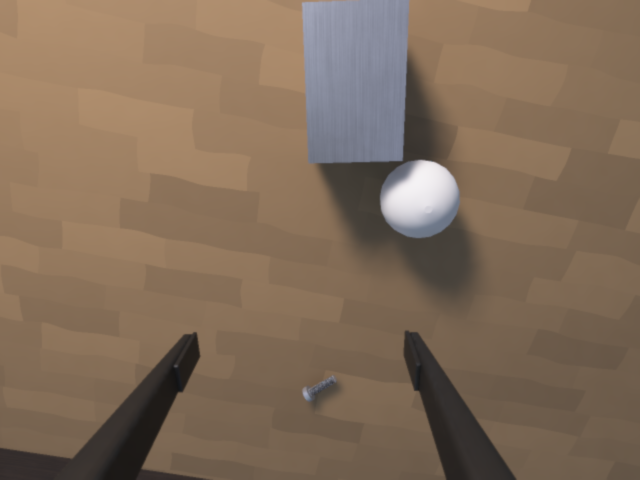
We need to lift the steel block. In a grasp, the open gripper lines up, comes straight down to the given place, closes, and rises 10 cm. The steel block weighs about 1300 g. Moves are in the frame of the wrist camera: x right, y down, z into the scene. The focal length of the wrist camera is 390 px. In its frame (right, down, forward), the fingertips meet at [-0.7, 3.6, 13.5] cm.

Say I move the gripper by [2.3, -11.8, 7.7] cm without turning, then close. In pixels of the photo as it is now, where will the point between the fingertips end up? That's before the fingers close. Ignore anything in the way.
[350, 89]

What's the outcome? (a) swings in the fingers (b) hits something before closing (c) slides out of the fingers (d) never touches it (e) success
e
